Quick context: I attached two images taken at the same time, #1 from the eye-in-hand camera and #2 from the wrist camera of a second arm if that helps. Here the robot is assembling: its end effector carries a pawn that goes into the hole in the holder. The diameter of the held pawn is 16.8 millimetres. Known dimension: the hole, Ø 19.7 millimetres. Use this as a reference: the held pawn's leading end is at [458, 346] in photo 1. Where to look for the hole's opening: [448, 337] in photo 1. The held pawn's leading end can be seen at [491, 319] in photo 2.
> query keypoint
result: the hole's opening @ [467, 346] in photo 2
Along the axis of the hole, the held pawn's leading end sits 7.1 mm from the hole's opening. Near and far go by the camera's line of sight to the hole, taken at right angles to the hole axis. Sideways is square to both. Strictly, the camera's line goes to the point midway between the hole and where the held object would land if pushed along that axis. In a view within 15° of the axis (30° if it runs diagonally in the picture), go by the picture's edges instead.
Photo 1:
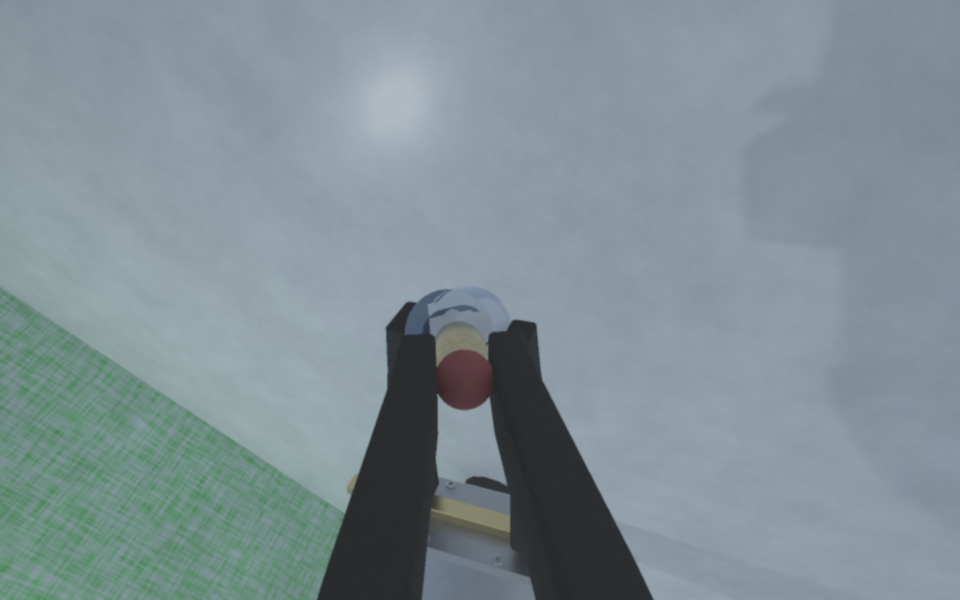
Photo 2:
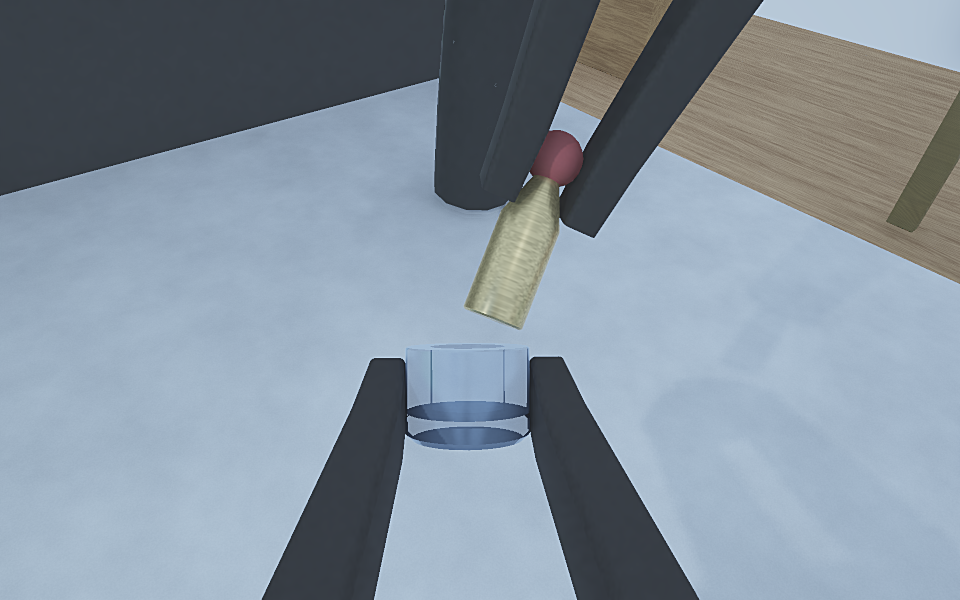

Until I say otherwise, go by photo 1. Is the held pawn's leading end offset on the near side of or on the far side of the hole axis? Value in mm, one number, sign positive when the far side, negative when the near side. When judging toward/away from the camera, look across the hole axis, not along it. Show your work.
Photo 1: leading end at [458, 346], hole at [448, 337]
Photo 2: leading end at [491, 319], hole at [467, 346]
Let g be the gap along the axis, d the offset away from photo 1's camera, and s the offset downward in photo 1
s ≈ 4.0 mm
In photo 1 it looks -2.2 mm out along the axis: 0.38 g + 0.92 d - 0.02 s = -2.2
In photo 2 it looks 7.0 mm out along the axis: 1.0 g - 0.03 d - 0.05 s = 7.0
Solving: g = 7.0 mm, d = -5.2 mm
Answer: -5.2

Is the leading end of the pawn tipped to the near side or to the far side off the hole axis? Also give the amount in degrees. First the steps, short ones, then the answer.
Leading end at [458, 346]
50 mm back along its center line: [465, 383]
If it were straight, that would be at [389, 375]
The difference has a component of 62.0 px to the near side
At about 3.72 px/mm, that's 62.0 / 3.72 = 16.7 mm
Its rear end leans asin(16.7 / 50) = 20° that way, so its leading end points to the far side
Answer: Far side, 20°

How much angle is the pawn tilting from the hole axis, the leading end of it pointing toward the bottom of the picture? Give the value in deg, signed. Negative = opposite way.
-10

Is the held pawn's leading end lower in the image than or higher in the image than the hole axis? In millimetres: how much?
Lower, 4.0 mm

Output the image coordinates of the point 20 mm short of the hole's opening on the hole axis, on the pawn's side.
[425, 345]

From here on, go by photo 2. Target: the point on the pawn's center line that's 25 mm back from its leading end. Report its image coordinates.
[526, 232]

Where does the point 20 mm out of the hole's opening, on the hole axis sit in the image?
[467, 270]

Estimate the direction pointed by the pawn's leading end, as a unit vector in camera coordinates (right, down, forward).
[-0.37, 0.93, -0.05]

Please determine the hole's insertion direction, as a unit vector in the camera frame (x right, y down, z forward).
[0.01, 1.00, -0.01]

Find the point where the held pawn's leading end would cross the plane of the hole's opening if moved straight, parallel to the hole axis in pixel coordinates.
[492, 346]

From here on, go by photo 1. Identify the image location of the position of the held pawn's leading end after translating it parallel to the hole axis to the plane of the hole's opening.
[466, 343]

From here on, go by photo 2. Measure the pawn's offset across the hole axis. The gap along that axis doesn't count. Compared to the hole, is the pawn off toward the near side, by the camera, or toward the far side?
Toward the near side, 0.6 mm.
